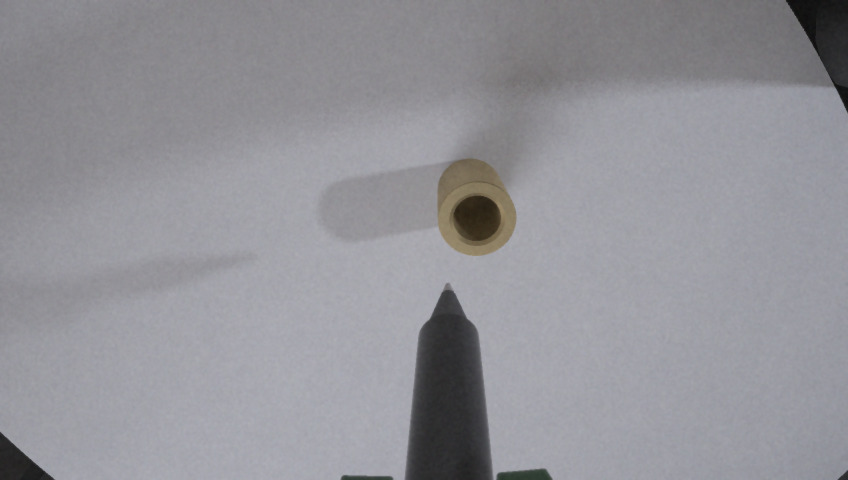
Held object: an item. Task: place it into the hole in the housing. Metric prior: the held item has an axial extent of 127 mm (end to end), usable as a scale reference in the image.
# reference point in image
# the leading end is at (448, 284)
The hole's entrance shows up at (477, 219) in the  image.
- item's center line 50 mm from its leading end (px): (448, 367)
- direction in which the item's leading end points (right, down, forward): [0.04, -0.38, 0.92]
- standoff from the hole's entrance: 26.9 mm
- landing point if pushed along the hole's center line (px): (446, 255)
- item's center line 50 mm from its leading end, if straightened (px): (451, 367)
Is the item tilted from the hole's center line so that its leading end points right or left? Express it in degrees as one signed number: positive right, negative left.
1
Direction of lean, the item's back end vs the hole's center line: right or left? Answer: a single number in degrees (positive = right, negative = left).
-1
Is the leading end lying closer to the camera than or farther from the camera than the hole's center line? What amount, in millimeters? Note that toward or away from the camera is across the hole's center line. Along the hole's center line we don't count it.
farther, 14.1 mm
